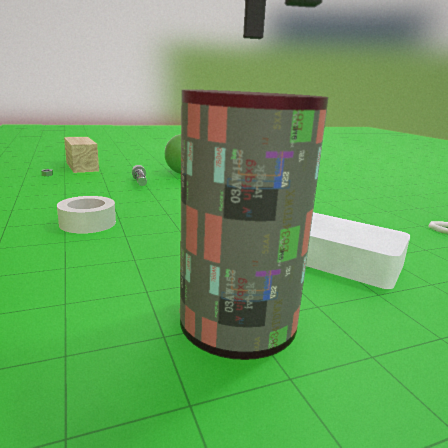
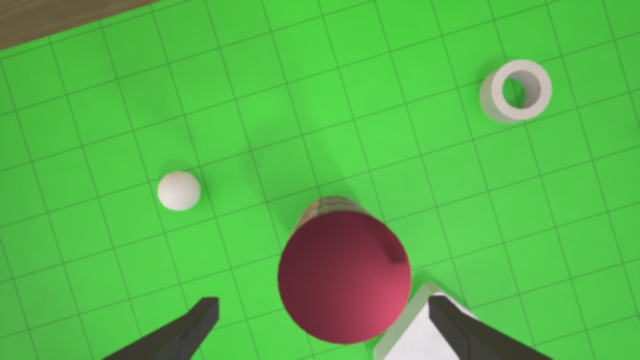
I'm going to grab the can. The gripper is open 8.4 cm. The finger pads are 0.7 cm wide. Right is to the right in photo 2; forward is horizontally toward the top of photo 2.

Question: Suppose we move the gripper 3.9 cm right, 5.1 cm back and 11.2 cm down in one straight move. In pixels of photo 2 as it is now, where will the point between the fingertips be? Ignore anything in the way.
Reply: (373, 311)

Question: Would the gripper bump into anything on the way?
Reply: No.

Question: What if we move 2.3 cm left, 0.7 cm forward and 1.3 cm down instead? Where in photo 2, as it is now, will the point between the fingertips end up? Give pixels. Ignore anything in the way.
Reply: (272, 280)

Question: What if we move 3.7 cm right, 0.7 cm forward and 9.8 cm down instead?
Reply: (374, 240)

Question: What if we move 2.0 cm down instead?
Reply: (323, 290)

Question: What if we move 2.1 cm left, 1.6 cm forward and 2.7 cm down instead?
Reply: (280, 250)

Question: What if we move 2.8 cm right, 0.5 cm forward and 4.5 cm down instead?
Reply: (373, 262)

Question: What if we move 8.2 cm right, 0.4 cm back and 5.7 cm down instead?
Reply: (462, 273)

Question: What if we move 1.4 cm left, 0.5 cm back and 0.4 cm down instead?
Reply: (289, 314)

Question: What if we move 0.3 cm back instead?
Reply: (323, 316)
